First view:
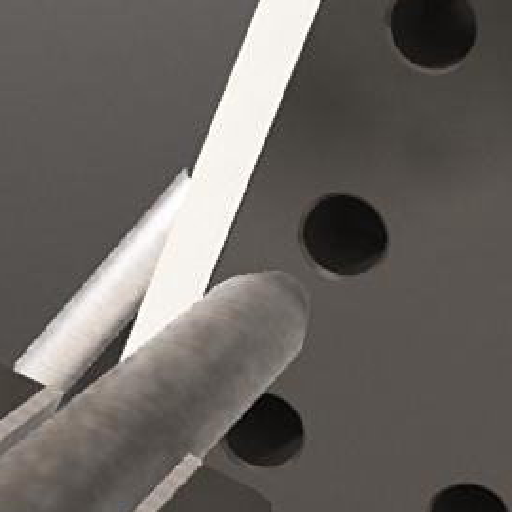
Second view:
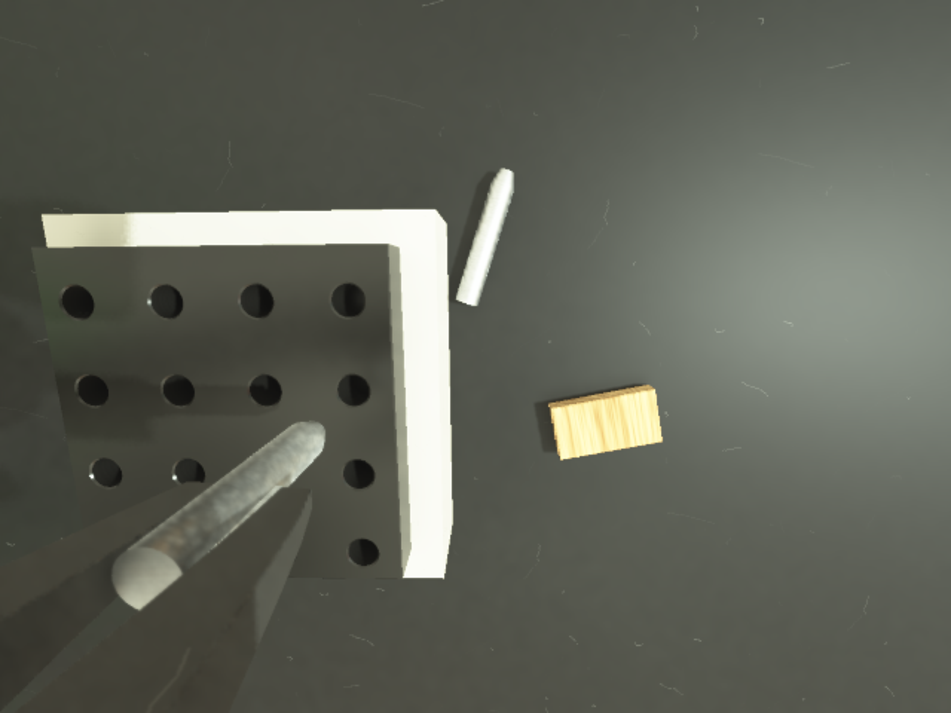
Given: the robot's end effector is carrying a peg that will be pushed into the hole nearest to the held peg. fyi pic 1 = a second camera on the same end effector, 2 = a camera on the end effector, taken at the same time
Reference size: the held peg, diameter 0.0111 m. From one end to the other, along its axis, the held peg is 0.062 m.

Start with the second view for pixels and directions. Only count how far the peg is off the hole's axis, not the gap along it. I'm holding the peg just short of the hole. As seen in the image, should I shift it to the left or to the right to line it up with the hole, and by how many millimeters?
To the right, 2 mm

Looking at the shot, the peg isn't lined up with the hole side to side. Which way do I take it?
Right

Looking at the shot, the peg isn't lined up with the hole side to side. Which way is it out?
Left

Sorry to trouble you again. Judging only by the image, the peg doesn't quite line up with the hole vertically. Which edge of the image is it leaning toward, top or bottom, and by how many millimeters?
Bottom, 4 mm

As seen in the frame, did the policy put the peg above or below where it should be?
Below
